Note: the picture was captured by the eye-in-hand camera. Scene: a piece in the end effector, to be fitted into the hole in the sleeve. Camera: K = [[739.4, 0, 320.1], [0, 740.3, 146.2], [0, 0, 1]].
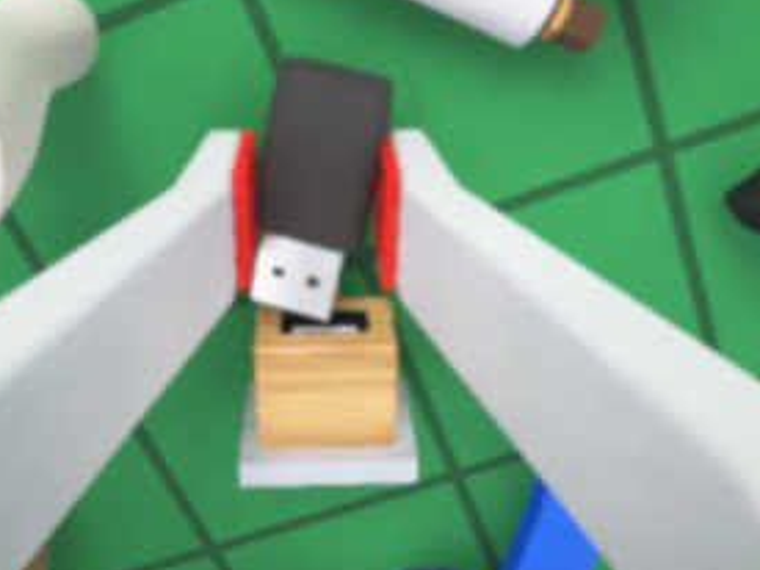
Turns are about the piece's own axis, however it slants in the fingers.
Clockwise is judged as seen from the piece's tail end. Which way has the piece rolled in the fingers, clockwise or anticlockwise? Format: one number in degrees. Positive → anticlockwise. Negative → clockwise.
-15
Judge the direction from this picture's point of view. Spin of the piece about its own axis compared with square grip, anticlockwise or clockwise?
Clockwise
